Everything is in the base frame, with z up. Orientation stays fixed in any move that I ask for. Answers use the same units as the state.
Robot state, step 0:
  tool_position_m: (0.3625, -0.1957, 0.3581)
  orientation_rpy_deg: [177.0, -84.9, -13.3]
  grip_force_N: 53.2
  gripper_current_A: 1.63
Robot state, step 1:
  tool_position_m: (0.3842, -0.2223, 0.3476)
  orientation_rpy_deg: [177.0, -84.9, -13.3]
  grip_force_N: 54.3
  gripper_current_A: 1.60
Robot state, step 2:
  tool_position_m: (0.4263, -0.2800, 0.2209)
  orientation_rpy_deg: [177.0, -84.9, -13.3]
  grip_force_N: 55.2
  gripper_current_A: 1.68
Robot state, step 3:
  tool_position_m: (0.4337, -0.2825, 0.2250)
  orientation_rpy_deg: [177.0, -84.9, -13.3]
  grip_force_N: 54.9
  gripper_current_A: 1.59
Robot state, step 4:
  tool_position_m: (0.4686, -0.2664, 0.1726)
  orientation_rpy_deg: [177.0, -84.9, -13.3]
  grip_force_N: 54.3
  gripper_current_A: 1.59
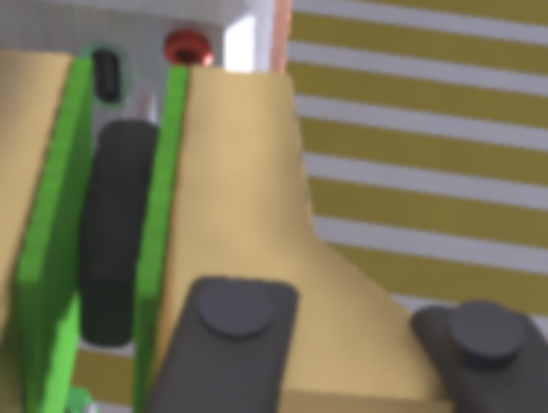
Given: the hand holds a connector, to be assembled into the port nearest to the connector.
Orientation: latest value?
[177.0, -84.9, -13.3]
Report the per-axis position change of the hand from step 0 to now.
(0.1061, -0.0707, -0.1855)
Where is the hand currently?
(0.4686, -0.2664, 0.1726)
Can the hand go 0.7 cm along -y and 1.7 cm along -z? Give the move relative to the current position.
(0.0000, -0.0070, -0.0170)
